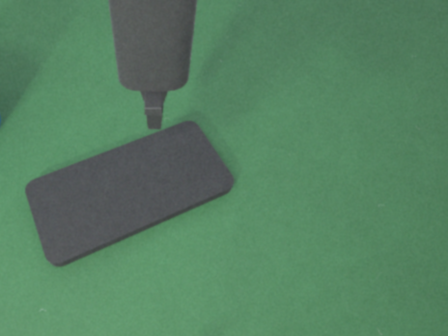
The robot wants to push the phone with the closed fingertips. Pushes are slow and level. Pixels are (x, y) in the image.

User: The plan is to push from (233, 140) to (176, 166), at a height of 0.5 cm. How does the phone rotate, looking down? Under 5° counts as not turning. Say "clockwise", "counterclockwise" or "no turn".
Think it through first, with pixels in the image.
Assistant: In the image, it goes mostly left.
The center of mass is at (130, 186).
The push's line passes through the center of mass.
Pushing left, through the center of mass, slides it with almost no turn.
Answer: no turn
